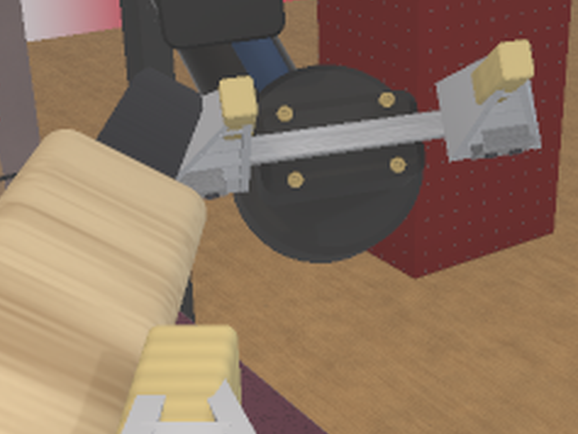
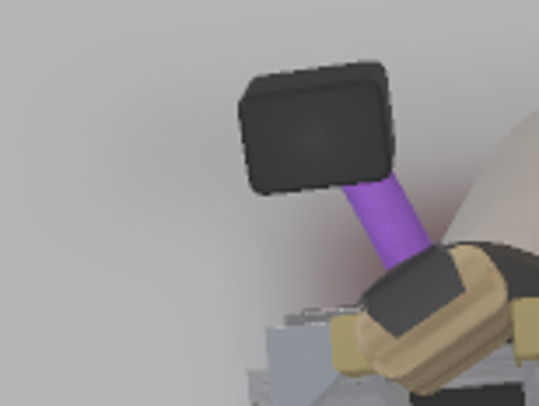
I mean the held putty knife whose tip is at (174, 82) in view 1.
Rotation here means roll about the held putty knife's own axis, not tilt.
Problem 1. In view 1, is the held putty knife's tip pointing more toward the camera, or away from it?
away

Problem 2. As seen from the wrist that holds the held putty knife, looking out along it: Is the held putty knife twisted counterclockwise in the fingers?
no

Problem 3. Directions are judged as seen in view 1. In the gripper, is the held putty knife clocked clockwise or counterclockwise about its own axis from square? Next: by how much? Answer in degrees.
clockwise, 30°

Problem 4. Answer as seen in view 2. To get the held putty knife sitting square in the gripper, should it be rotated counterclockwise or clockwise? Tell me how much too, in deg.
clockwise, 30°
